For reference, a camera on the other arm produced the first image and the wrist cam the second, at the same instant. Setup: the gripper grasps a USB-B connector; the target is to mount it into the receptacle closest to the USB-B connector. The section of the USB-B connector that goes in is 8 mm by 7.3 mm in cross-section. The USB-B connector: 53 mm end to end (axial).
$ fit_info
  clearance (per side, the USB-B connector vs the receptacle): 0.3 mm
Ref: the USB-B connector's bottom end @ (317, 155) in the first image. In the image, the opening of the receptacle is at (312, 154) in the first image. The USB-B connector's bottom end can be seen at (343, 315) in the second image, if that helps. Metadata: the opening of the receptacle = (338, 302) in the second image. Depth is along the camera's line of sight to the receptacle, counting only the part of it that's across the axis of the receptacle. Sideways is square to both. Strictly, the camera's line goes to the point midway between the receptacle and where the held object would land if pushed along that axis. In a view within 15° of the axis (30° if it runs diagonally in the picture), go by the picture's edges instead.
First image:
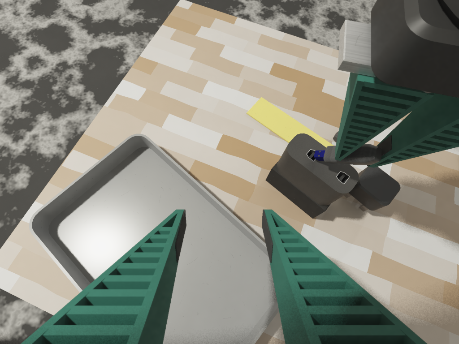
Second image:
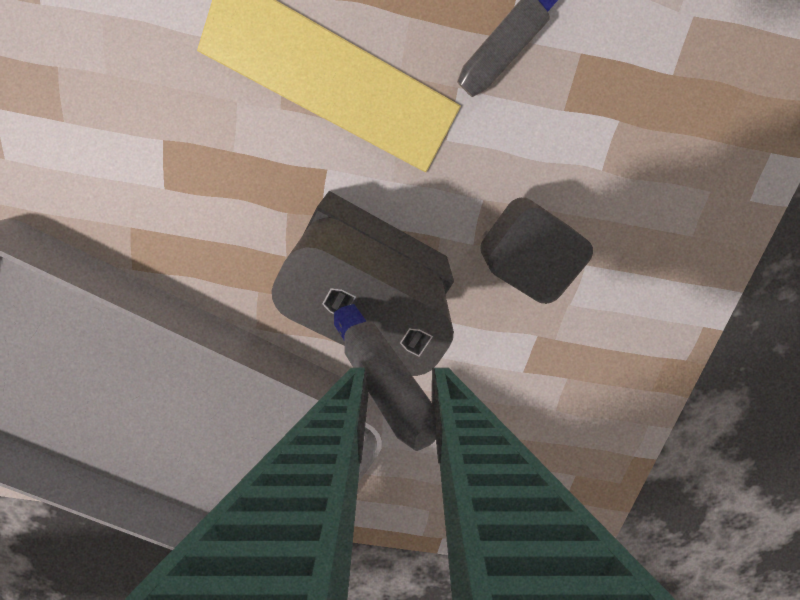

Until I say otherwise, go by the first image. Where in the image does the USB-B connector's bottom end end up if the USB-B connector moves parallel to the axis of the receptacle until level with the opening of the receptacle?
(315, 157)
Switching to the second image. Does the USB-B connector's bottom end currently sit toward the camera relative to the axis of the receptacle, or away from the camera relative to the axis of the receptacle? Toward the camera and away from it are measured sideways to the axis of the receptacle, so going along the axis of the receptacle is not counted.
Away
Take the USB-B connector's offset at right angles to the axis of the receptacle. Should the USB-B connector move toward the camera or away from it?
toward
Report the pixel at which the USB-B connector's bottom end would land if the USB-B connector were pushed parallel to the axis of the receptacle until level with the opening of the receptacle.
(345, 308)
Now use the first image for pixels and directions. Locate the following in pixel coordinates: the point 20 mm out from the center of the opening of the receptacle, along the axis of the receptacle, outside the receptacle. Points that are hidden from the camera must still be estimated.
(321, 143)
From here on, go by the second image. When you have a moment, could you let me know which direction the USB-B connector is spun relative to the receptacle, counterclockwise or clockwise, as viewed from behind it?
Counterclockwise
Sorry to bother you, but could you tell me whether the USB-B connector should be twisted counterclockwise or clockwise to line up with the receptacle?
Clockwise
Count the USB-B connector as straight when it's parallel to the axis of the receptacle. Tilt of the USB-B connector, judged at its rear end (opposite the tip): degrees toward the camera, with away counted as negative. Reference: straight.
-8.6°
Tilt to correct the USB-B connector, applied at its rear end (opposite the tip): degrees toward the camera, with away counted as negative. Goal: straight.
8.6°
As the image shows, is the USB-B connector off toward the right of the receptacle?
Yes
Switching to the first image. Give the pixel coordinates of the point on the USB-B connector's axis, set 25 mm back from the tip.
(342, 154)
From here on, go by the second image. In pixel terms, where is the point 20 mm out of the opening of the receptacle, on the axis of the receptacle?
(330, 328)
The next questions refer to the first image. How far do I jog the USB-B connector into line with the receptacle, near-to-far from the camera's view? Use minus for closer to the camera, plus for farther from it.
+1.0 mm
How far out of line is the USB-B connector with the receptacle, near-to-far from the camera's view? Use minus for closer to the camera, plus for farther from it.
-1.0 mm
